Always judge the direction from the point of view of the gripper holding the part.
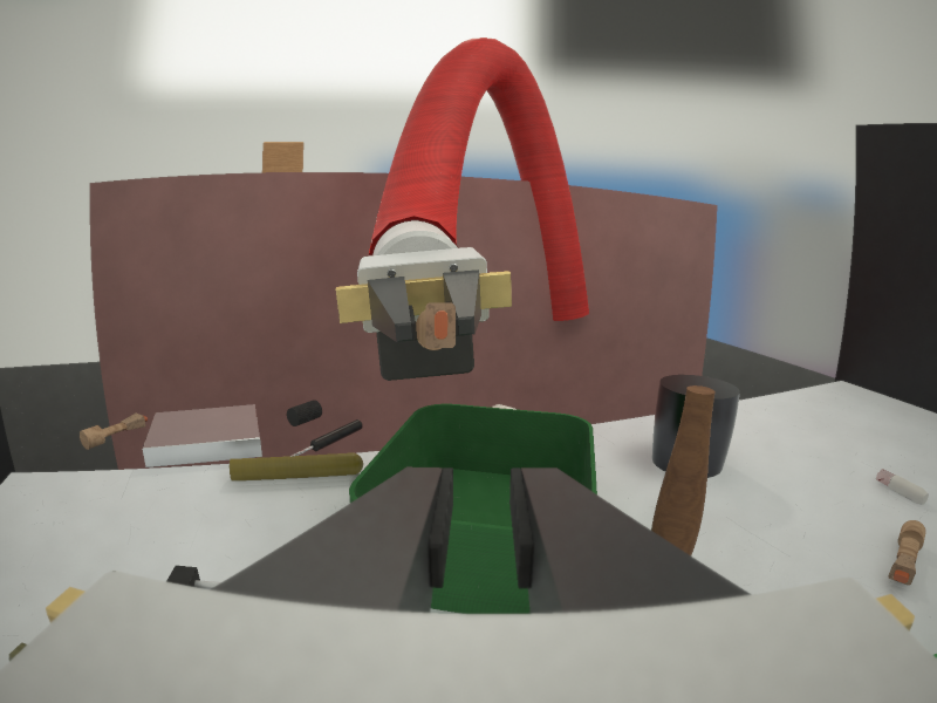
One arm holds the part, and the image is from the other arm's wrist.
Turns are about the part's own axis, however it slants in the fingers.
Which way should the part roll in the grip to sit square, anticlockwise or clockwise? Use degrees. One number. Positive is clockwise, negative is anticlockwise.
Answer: 5.9
